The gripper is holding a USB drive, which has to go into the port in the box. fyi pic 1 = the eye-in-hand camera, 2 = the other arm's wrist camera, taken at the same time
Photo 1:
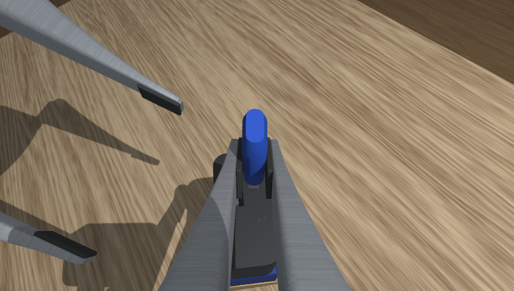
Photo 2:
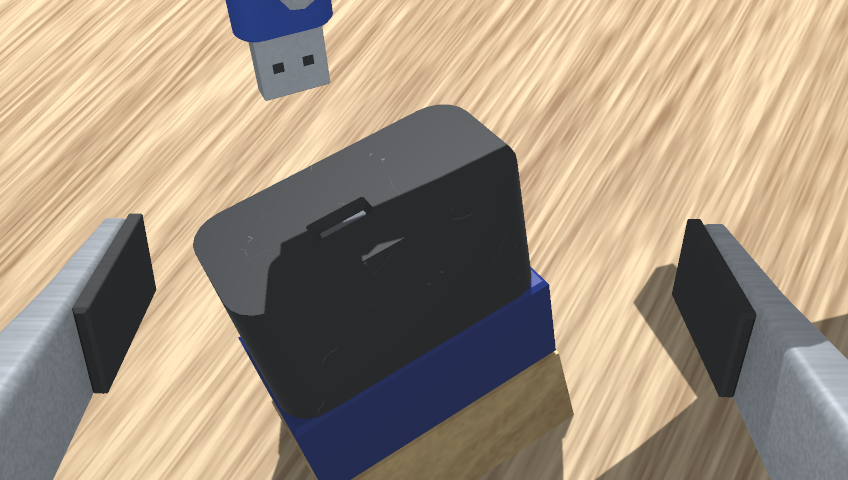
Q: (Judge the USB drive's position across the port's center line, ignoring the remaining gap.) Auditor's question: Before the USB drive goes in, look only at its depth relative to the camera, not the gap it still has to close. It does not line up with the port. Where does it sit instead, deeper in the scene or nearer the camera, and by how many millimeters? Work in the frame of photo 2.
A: Deeper in the scene, 8.0 mm
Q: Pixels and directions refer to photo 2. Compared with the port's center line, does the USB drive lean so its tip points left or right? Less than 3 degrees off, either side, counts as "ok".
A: left
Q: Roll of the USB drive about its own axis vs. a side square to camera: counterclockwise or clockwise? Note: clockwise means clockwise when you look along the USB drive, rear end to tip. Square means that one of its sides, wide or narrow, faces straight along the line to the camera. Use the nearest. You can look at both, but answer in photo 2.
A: counterclockwise
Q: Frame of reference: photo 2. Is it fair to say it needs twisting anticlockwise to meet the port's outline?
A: Yes
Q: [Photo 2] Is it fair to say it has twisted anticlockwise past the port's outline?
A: No
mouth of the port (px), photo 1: (238, 195)
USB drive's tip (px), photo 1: (253, 175)
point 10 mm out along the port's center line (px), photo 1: (237, 187)
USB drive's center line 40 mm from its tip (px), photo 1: (254, 136)
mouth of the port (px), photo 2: (340, 218)
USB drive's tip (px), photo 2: (294, 86)
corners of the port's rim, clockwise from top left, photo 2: (304, 226), (362, 195), (375, 210), (316, 242)
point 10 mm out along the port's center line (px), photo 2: (326, 179)
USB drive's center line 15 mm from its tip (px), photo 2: (280, 7)
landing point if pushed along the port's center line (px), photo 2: (331, 192)
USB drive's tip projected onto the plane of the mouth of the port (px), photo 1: (253, 197)
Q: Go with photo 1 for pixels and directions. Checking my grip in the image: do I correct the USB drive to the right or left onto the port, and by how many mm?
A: Left, 7.9 mm
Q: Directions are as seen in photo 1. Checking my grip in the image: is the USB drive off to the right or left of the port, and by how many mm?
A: Right, 7.9 mm
